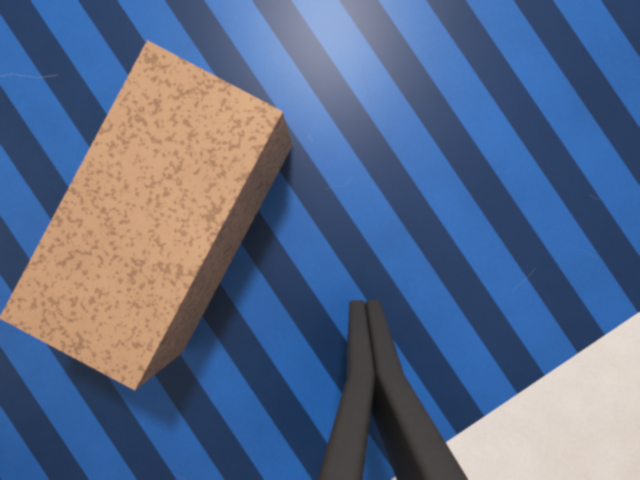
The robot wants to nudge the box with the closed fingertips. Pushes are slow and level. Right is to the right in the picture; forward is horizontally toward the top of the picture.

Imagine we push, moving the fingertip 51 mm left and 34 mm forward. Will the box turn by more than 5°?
Yes

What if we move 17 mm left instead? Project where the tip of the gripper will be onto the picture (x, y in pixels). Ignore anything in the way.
(302, 323)

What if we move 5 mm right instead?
(381, 322)

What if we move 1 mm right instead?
(367, 322)
